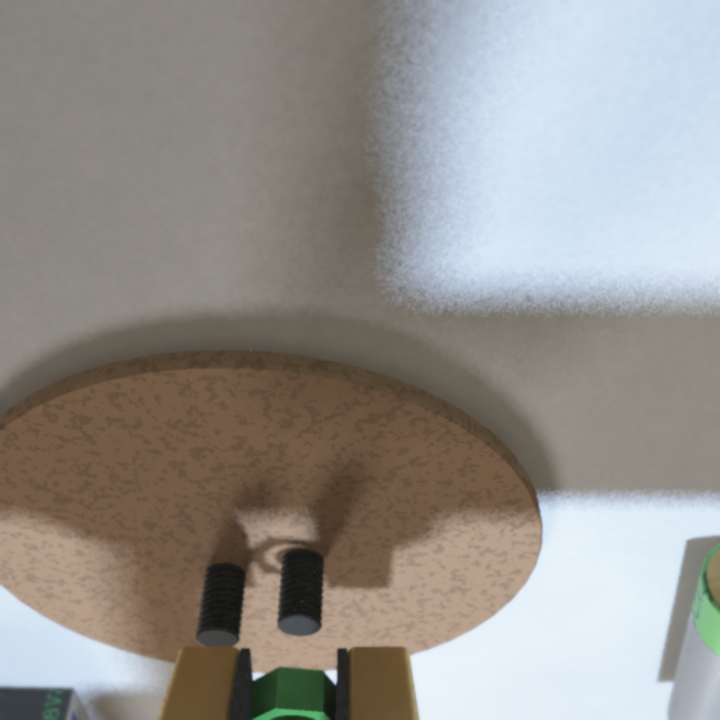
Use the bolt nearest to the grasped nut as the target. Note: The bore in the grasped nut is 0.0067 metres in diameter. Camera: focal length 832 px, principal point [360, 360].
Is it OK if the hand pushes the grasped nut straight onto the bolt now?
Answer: Yes. It's lined up and straight, so push it straight on.

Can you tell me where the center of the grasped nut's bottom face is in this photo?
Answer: [295, 683]

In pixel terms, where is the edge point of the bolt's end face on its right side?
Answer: [321, 627]

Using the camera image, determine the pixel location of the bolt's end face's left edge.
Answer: [276, 626]

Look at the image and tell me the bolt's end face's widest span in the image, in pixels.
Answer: 45

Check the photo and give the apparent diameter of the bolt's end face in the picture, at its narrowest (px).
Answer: 20

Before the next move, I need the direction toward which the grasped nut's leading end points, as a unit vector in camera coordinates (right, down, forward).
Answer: [0.00, -0.72, 0.69]

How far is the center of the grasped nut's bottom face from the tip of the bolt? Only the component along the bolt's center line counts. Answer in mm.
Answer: 7 mm

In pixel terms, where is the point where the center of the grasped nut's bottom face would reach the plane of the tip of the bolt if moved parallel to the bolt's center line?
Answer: [299, 627]
